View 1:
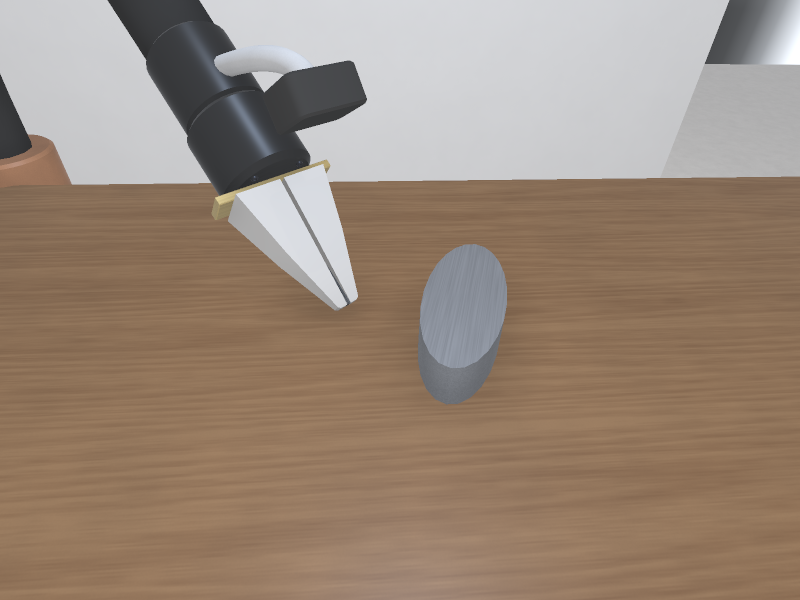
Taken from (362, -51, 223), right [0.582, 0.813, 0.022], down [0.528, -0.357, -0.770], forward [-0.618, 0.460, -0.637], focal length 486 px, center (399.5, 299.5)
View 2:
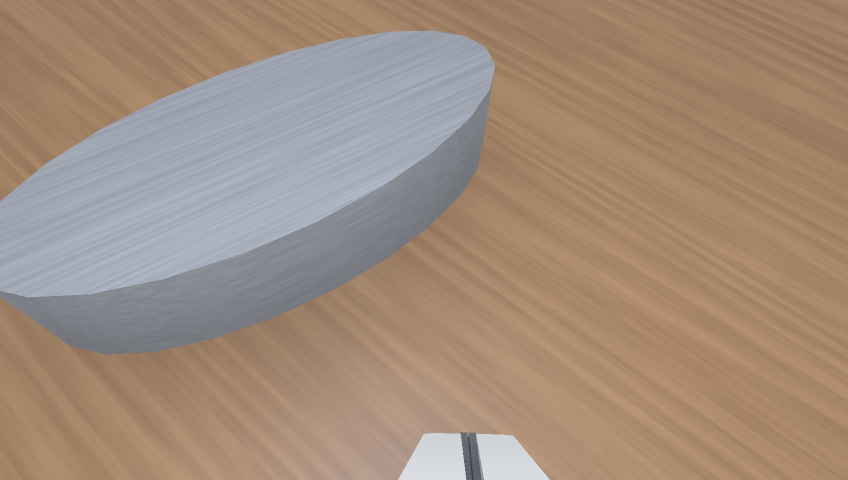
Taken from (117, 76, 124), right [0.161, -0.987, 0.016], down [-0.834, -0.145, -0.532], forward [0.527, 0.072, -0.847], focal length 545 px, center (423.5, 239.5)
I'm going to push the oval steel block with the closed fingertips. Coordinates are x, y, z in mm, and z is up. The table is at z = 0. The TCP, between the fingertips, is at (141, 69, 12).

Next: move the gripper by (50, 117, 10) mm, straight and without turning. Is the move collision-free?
No.
